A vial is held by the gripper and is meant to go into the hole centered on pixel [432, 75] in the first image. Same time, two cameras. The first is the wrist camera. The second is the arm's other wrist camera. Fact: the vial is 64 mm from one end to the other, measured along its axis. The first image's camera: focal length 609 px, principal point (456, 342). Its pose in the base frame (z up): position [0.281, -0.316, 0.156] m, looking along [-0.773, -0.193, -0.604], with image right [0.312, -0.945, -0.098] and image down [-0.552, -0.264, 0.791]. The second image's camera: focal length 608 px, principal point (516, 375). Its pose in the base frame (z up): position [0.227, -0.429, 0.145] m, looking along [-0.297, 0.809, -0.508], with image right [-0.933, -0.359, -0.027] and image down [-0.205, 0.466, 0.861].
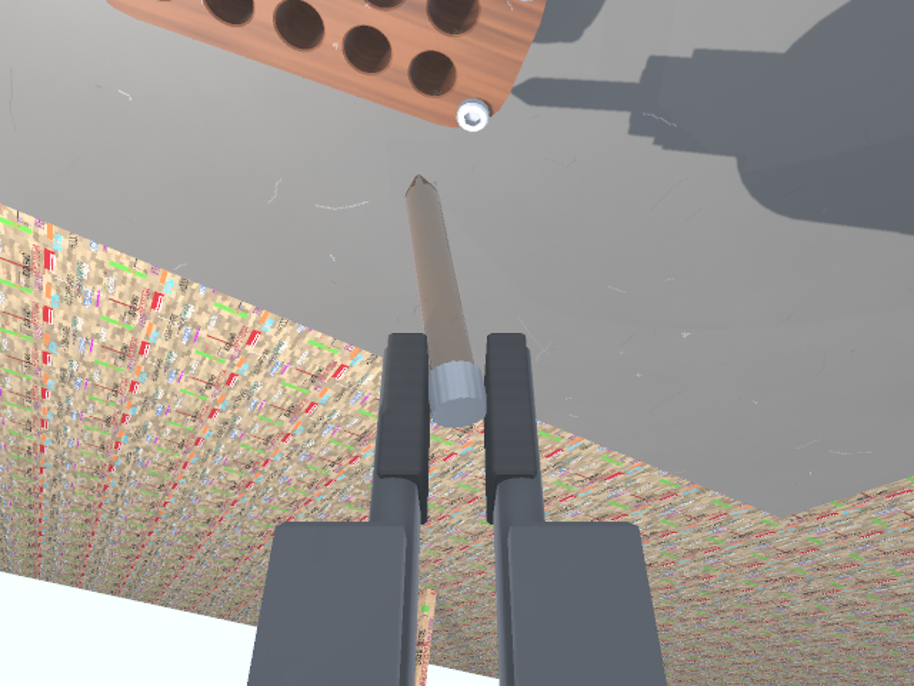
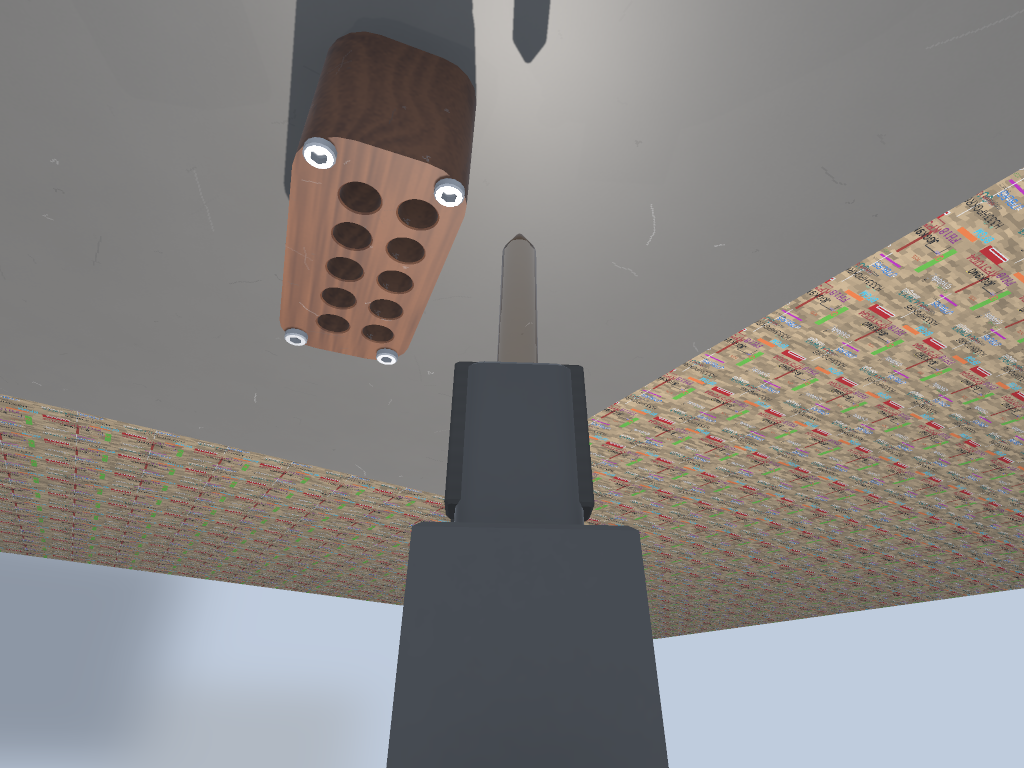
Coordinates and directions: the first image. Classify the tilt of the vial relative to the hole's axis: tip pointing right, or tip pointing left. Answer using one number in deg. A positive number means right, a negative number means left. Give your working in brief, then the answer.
Tip at (418, 178)
50 mm back along its center line: (448, 347)
If it were straight, that would be at (381, 348)
The difference has a component of 64.7 px right
At about 5.41 px/mm, that's 64.7 / 5.41 = 12.0 mm
Its rear end leans asin(12.0 / 50) = 14° that way, so its tip points left
Answer: -14
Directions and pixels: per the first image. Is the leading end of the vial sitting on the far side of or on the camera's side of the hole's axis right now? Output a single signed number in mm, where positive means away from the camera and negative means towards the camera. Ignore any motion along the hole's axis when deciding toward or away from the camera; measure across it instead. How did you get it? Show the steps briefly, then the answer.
The first image: tip at (418, 178), hole at (432, 75)
The second image: tip at (519, 237), hole at (417, 215)
Let g be the gap along the axis, d the offset away from the first image's camera, and s the offset to the right in the first image
s ≈ 1.8 mm
In the first image it looks 22.3 mm out along the axis: 0.5 g + 0.87 d - 0.01 s = 22.3
In the second image it looks 0.4 mm out along the axis: 0.72 g + 0.03 d - 0.7 s = 0.4
Solving: g = 1.3 mm, d = 24.9 mm
Answer: +24.9
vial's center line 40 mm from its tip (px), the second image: (517, 347)
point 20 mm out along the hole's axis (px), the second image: (407, 280)
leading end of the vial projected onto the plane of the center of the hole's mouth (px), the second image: (519, 232)
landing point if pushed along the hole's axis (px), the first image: (419, 174)
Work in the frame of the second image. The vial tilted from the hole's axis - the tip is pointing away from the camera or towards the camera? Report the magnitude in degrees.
away, 14 deg
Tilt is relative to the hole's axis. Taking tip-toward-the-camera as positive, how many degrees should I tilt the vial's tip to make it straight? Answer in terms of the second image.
14 degrees
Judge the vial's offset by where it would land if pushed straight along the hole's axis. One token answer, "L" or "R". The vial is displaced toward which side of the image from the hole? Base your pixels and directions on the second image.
R
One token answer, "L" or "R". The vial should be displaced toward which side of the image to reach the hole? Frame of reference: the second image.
L
